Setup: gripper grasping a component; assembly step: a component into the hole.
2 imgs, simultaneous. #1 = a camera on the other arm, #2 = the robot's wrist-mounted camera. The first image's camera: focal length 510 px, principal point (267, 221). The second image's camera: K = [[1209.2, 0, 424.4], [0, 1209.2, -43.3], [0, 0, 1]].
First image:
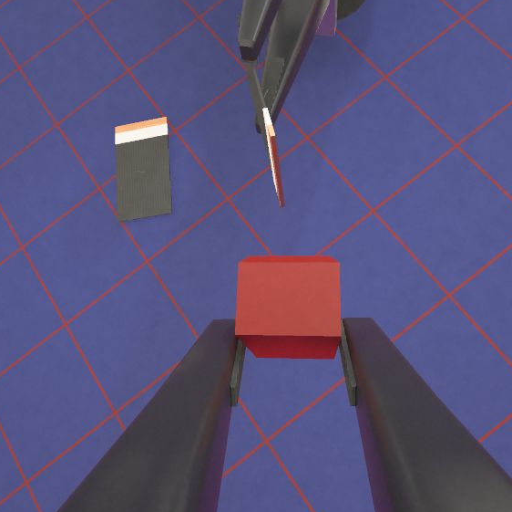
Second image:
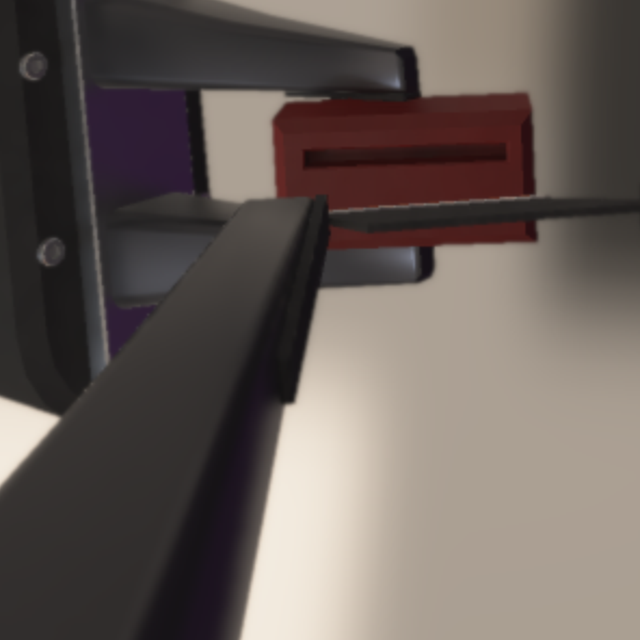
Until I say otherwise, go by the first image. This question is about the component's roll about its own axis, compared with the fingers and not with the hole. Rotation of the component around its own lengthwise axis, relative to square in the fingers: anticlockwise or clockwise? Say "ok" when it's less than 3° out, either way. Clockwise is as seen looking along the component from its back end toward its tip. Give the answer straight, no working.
ok

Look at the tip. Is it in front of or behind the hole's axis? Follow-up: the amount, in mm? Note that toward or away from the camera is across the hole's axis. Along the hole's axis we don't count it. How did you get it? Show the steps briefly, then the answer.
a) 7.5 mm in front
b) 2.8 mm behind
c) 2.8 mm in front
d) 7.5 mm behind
The first image: tip at (278, 174), hole at (275, 278)
The second image: tip at (416, 208), hole at (405, 155)
Let g be the gap along the axis, d the offset away from the first image's camera, and s the offset to the right in the first image
s ≈ 0.2 mm
In the first image it looks 26.7 mm out along the axis: 0.97 g - 0.25 d = 26.7
In the second image it looks 2.7 mm across the axis (right is positive): 0.94 d + 0.34 s = 2.7
Solving: g = 28.2 mm, d = 2.8 mm
Answer: b

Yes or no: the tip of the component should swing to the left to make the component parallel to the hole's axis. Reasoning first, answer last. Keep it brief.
Tip at (278, 174)
30 mm back along its center line: (257, 99)
If it were straight, that would be at (280, 77)
The difference has a component of 23.2 px to the left
At about 3.49 px/mm, that's 23.2 / 3.49 = 6.6 mm
Its back end leans asin(6.6 / 30) = 13° that way, so its tip points to the right
Answer: yes

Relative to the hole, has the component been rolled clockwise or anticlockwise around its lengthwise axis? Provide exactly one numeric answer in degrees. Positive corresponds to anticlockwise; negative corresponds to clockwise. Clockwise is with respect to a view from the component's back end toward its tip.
0

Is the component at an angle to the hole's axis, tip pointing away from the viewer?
no

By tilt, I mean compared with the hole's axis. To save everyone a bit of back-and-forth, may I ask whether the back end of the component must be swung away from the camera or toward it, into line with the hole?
Toward
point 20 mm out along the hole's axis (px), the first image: (276, 199)
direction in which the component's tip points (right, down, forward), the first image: [0.19, 0.79, -0.59]
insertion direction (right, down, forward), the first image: [-0.03, 0.93, -0.36]
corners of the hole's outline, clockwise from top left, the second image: (304, 150), (506, 143), (507, 160), (305, 168)
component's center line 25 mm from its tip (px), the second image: (463, 211)
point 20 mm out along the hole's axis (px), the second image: (397, 191)
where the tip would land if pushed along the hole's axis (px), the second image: (424, 155)
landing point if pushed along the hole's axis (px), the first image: (275, 281)
